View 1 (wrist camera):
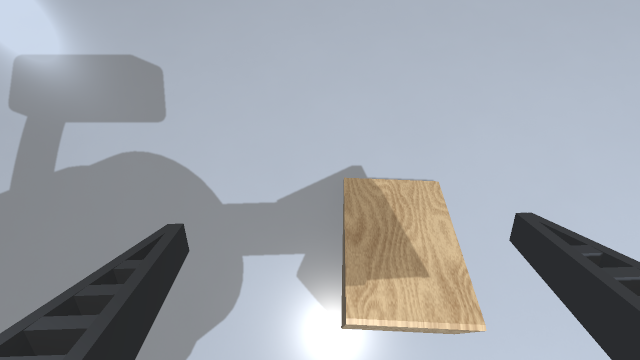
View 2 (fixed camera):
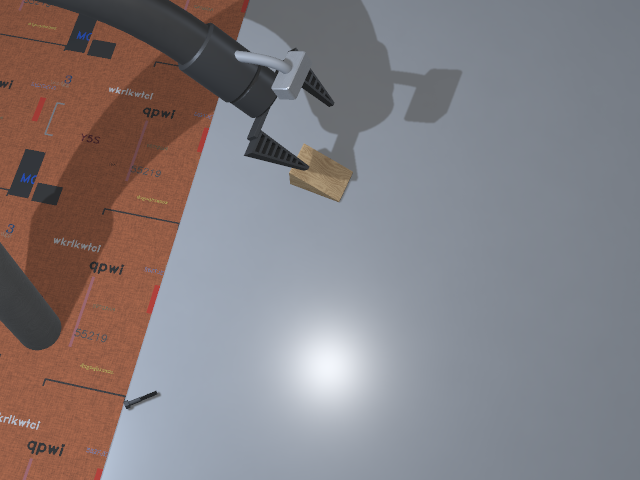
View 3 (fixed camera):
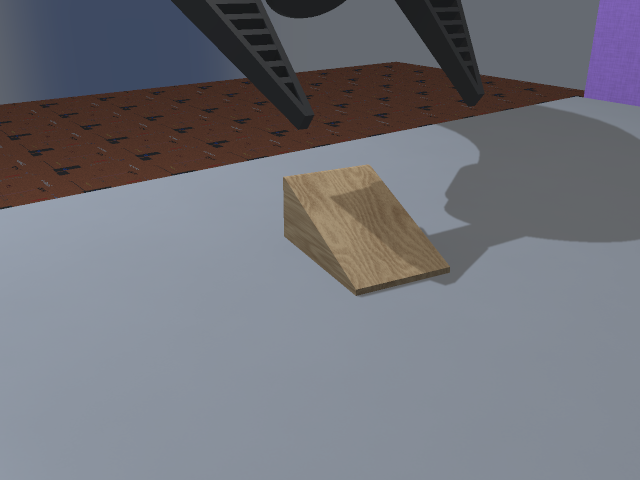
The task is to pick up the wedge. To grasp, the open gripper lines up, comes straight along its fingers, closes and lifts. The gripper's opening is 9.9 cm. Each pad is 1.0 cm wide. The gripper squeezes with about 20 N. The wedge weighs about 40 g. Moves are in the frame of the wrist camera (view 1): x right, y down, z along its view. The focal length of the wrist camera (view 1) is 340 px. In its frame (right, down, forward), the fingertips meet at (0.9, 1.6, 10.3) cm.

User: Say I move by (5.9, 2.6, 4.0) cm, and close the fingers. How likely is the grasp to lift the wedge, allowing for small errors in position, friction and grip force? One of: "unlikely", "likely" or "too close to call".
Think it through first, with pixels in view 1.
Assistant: Open fingertips: (365, 283) and (599, 275)
Their height above the table: 1.8 cm
Way in: a finger hits the wedge at (374, 324).
Answer: unlikely
